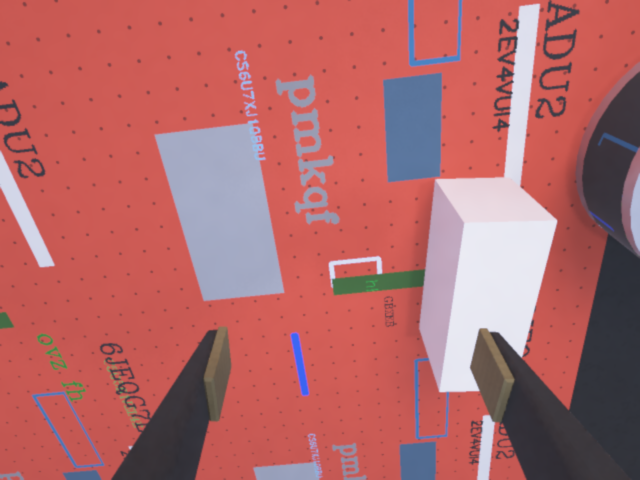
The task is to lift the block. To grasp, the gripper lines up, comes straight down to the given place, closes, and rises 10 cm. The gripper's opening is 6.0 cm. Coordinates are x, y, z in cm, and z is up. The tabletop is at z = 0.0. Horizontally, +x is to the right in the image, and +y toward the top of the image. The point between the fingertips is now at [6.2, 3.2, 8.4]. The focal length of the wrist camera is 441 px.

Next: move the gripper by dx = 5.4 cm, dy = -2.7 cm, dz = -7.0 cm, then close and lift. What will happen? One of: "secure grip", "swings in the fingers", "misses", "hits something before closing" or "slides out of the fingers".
secure grip

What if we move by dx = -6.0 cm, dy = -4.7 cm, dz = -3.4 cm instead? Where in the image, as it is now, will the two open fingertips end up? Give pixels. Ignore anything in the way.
[92, 382] and [258, 382]

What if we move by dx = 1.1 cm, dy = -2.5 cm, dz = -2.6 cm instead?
[284, 349] and [469, 350]
